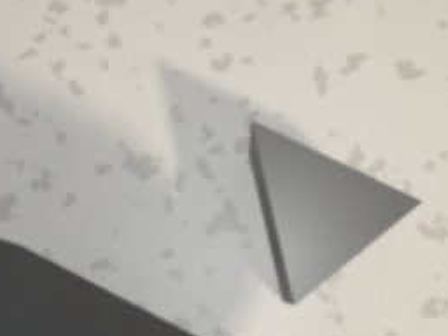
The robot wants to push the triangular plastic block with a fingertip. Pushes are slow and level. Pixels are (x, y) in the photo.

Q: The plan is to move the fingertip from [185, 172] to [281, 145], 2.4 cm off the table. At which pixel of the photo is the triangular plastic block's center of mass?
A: [312, 216]

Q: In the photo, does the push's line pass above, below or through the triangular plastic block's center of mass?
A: Above it

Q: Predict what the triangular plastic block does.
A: It slides, and turns clockwise by about 45° (seen from above).
